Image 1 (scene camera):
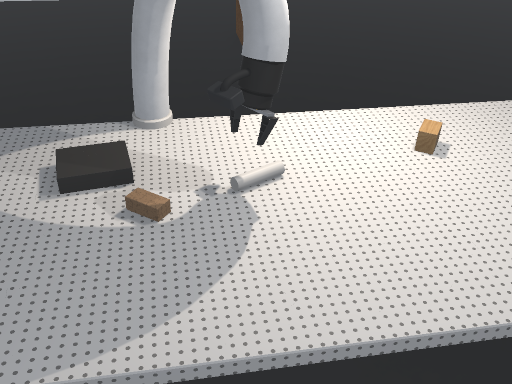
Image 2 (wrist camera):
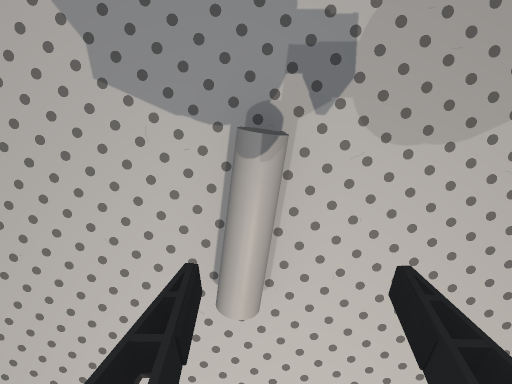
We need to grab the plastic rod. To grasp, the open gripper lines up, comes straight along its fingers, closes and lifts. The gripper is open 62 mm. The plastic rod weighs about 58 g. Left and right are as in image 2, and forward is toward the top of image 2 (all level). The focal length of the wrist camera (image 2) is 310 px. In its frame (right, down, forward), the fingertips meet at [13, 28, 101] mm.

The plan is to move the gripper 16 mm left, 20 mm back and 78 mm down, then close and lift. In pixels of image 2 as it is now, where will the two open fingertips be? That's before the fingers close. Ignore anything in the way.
[201, 236] and [307, 237]

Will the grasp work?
Yes.

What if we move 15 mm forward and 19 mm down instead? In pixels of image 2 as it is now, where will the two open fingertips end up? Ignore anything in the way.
[208, 214] and [376, 215]

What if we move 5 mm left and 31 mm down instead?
[203, 237] and [350, 239]

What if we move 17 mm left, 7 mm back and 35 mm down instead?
[179, 247] and [320, 249]

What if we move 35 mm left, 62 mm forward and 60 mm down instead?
[144, 86] and [278, 85]
